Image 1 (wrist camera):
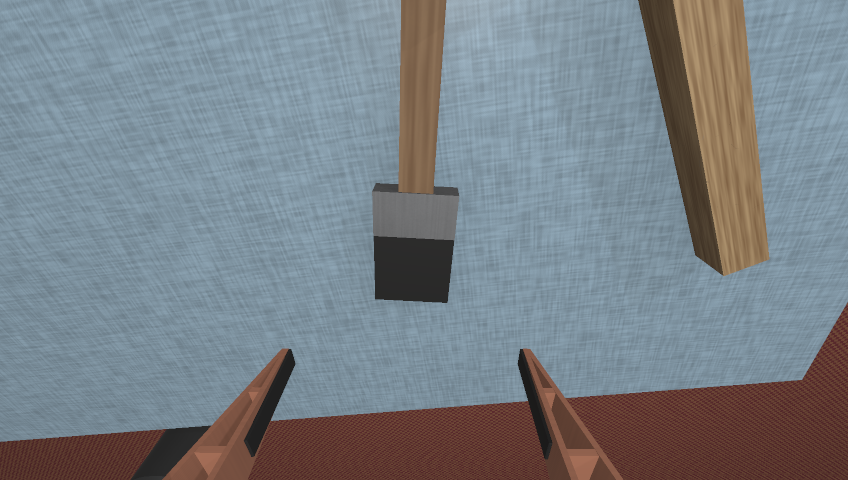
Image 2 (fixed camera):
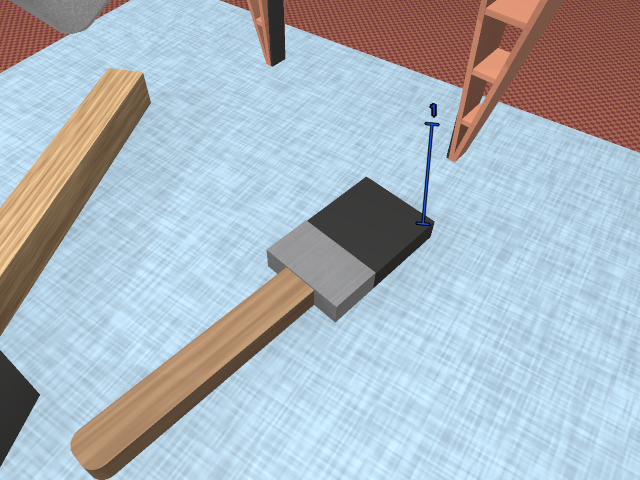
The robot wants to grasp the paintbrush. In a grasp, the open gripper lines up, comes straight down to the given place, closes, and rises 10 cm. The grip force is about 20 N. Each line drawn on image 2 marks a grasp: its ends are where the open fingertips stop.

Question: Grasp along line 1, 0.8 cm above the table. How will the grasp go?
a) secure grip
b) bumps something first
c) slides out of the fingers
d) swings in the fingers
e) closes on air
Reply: b

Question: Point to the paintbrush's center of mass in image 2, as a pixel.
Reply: [297, 288]
